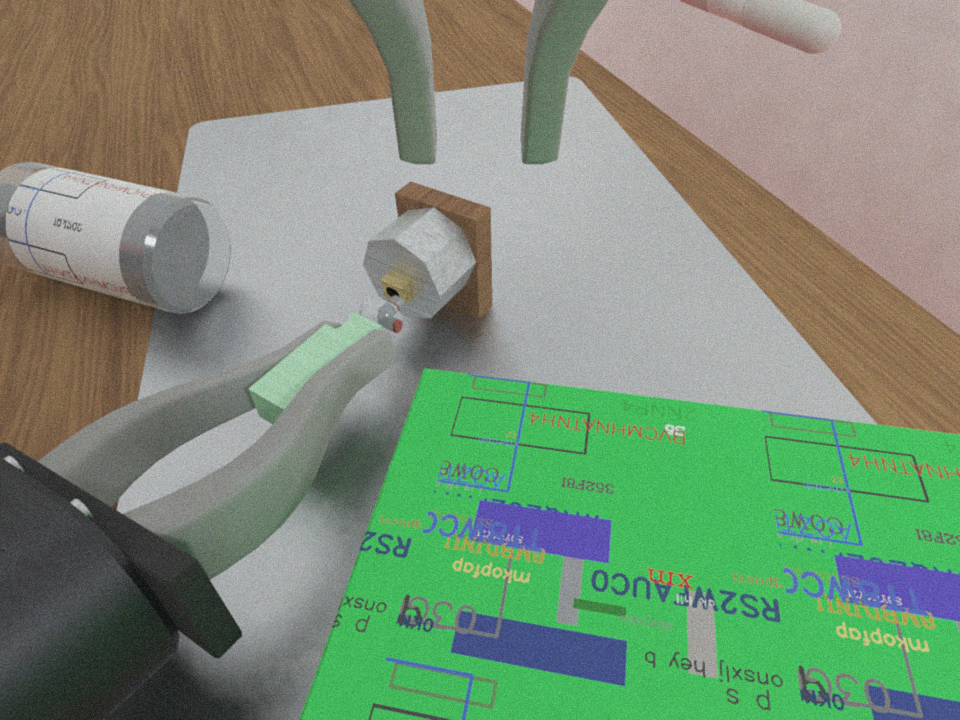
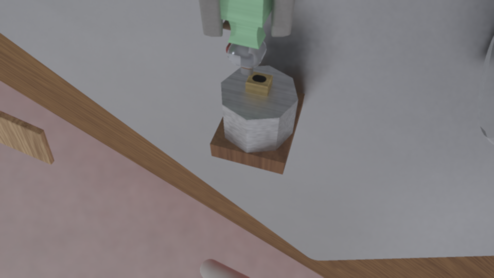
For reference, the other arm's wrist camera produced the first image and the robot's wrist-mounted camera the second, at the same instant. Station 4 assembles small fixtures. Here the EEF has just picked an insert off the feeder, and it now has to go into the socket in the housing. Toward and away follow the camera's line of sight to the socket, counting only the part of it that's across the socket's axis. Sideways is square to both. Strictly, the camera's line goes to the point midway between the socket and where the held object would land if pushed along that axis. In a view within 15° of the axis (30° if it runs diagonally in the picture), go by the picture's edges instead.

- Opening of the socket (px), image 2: (259, 78)
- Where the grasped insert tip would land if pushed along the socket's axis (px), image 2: (247, 77)
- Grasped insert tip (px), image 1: (399, 300)
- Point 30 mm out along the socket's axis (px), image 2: (262, 5)
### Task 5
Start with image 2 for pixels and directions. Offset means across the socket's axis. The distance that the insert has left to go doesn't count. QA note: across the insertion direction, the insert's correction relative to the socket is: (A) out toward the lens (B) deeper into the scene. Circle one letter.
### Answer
A
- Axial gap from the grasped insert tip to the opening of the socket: 2.4 mm
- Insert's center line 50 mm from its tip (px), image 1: (283, 404)
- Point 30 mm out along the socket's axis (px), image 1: (327, 349)
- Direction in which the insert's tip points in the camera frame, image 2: [0.00, 0.61, 0.79]
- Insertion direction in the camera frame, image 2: [0.00, 0.61, 0.79]
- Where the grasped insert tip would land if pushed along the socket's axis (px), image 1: (404, 296)
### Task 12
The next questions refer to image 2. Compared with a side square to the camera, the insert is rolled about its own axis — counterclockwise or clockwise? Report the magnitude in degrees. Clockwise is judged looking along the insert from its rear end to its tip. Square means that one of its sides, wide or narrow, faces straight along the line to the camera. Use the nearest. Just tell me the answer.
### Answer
Clockwise, 20°
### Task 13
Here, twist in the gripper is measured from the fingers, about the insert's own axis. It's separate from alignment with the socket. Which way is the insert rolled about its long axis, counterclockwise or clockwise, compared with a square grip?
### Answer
Clockwise
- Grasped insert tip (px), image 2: (247, 72)
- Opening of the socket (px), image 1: (392, 292)
